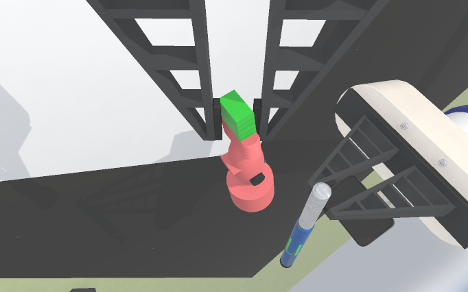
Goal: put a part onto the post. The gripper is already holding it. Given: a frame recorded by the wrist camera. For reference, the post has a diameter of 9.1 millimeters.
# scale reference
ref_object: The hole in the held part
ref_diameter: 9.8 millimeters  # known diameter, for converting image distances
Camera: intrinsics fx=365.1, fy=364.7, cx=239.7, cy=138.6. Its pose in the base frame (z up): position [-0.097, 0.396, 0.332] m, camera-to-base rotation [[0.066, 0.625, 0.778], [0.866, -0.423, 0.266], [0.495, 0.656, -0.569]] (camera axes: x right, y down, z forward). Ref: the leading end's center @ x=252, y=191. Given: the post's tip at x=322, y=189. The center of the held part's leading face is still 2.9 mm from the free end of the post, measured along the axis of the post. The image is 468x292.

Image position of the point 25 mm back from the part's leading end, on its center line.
x=247, y=167

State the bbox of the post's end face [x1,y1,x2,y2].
[316, 183, 329, 195]

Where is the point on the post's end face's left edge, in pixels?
x=316, y=187

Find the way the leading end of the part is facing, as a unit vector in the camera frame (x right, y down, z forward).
[0.11, 0.52, 0.85]

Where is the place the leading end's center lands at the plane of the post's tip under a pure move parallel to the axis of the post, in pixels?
x=252, y=193

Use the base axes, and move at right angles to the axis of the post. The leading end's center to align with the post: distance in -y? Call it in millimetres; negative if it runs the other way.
-31

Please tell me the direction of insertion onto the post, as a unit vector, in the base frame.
[0.99, 0.00, -0.15]

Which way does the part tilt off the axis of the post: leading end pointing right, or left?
Right

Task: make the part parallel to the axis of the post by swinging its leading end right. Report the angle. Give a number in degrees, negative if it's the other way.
-6

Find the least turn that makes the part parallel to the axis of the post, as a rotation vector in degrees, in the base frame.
[-1, 3, -6]

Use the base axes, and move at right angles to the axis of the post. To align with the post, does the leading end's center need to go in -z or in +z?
+z

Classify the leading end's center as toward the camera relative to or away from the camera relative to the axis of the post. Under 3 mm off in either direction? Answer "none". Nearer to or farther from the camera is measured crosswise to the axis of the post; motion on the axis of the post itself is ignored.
Toward

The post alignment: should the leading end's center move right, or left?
Right

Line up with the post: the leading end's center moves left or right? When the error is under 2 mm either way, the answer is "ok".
Right
